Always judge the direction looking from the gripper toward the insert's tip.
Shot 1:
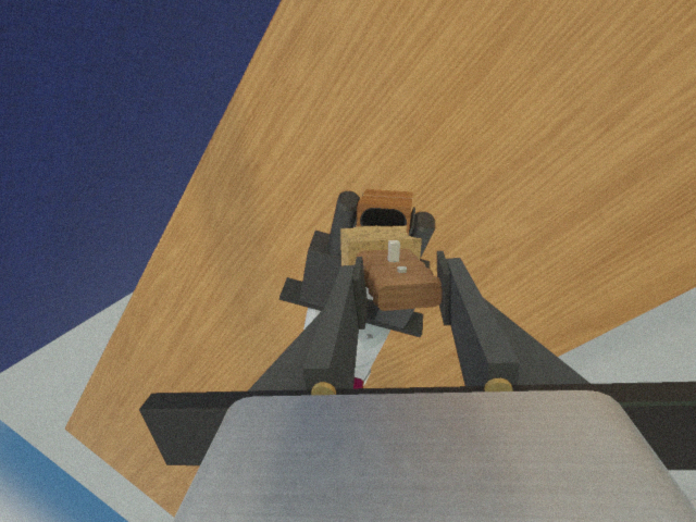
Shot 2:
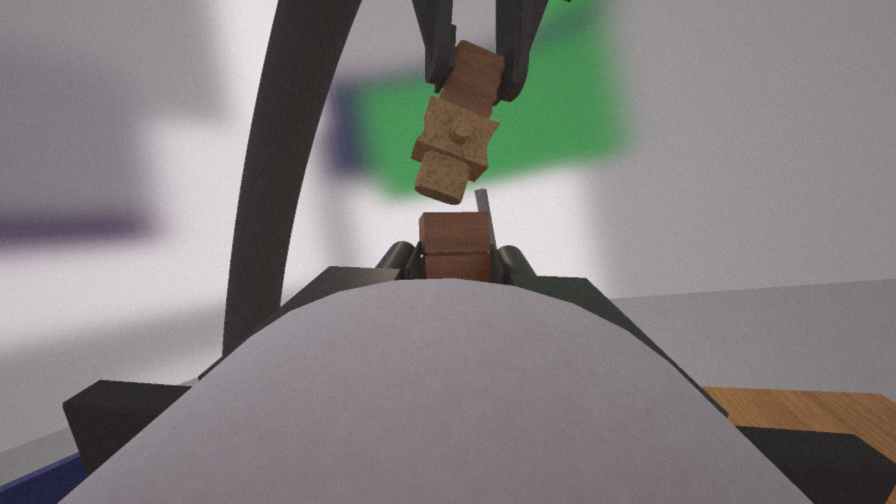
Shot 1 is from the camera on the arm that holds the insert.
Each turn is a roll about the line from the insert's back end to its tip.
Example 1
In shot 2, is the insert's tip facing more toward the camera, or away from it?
toward
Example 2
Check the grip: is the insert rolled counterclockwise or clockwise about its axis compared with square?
clockwise
